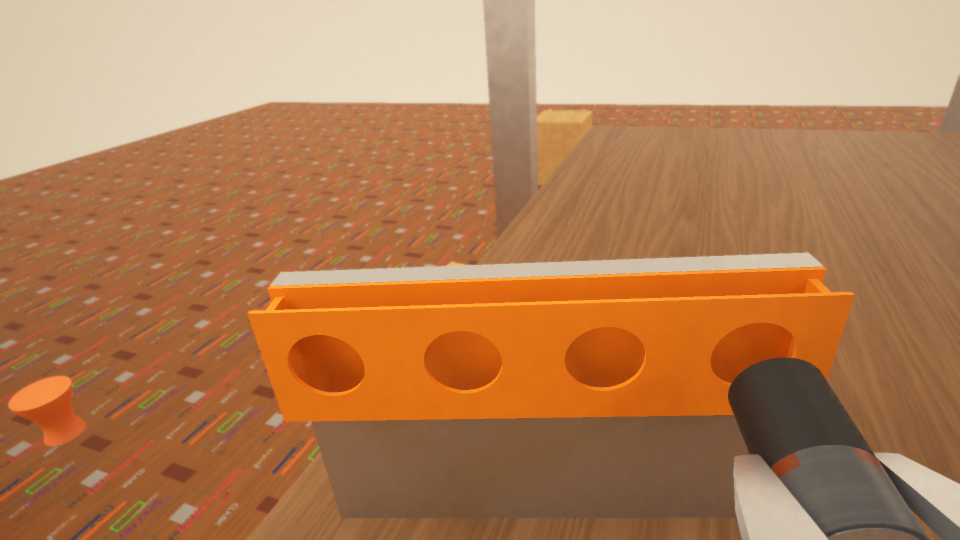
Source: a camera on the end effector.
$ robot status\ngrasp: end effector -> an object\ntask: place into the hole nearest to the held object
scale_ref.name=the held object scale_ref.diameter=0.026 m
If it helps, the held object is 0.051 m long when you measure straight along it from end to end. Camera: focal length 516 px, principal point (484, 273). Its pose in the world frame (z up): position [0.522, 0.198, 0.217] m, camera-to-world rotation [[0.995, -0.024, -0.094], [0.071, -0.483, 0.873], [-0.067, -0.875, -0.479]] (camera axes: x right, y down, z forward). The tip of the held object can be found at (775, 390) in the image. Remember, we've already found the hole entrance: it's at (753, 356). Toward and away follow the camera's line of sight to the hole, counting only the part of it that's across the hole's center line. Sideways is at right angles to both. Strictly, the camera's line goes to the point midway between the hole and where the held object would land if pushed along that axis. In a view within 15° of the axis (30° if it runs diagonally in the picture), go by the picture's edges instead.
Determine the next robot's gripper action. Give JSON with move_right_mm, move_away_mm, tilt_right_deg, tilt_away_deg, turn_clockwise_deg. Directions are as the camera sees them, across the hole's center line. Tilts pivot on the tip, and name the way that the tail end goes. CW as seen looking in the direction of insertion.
{"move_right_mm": 0.1, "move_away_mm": 4.4, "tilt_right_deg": 5, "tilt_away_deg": 0, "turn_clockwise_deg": 0}
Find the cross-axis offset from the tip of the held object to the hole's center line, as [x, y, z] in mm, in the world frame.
[2.5, 0.1, -3.6]
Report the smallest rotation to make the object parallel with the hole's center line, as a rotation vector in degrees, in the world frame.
[-2, 0, 4]
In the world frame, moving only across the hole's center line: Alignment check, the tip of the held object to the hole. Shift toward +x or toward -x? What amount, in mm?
+x, 2.5 mm
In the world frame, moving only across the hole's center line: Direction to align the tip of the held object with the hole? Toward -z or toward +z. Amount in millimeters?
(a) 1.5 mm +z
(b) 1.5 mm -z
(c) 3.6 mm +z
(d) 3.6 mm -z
d
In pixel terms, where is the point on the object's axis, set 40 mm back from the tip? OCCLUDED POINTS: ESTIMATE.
(840, 518)
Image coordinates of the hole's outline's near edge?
(735, 329)
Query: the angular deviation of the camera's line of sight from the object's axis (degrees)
47.6°
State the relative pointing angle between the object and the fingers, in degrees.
17.3°
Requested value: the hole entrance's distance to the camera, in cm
19.3 cm
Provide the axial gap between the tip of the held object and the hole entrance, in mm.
20.4 mm
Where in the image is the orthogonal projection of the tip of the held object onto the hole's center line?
(781, 400)
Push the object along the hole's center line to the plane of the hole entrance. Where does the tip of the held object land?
(747, 348)
